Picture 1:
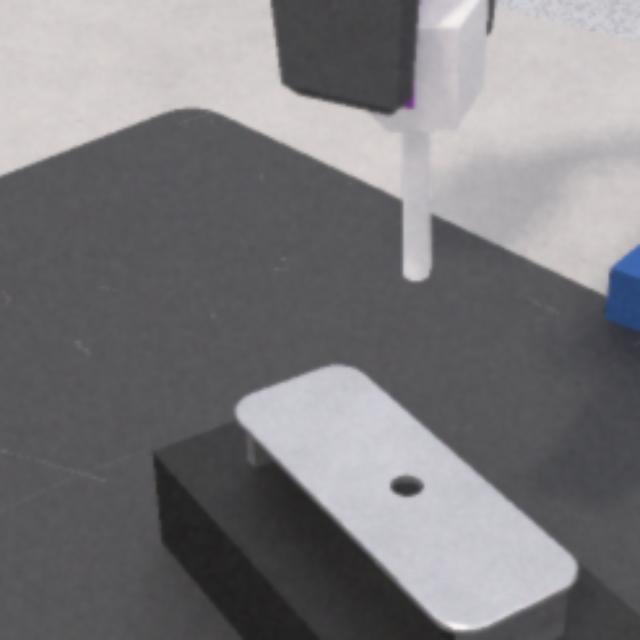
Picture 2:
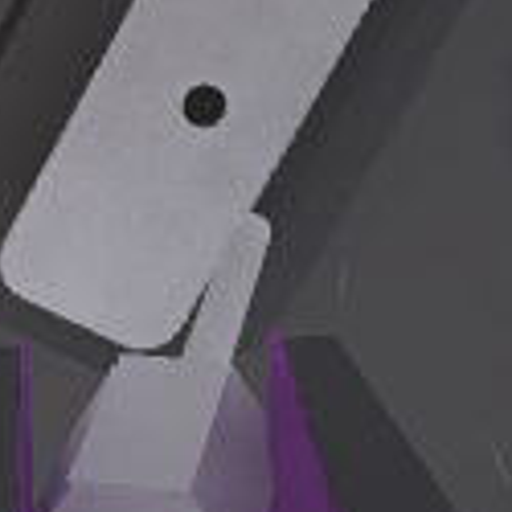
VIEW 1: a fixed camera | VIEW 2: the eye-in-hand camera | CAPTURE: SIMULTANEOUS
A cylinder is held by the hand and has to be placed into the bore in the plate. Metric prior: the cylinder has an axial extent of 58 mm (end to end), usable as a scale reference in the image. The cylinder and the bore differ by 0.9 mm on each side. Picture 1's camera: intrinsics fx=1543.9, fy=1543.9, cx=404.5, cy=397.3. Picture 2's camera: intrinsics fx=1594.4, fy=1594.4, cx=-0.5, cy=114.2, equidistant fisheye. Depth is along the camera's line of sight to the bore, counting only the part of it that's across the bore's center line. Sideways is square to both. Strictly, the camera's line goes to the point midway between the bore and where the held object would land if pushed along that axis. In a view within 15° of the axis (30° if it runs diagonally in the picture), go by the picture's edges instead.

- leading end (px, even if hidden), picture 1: (416, 272)
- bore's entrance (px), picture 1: (406, 485)
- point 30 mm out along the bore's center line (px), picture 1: (409, 348)
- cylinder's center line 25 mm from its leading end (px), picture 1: (417, 163)
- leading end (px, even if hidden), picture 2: (251, 229)
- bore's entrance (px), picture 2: (204, 106)
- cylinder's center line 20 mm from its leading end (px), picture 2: (218, 323)
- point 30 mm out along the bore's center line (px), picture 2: (230, 179)
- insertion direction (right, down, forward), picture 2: [0.02, -0.29, 0.96]
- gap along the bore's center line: 44.9 mm
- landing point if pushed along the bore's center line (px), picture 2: (209, 110)
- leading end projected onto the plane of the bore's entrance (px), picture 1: (411, 484)
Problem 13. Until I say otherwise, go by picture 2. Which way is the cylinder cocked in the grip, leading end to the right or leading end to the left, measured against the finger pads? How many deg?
16° right
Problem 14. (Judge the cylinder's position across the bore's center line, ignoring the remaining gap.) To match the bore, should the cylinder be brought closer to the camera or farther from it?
Closer
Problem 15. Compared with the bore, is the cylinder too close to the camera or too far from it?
Too far
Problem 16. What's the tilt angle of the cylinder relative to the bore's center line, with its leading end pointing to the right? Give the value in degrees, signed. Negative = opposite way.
18
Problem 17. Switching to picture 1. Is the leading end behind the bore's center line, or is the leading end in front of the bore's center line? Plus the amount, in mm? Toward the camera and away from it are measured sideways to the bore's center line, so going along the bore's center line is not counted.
0.3 mm behind
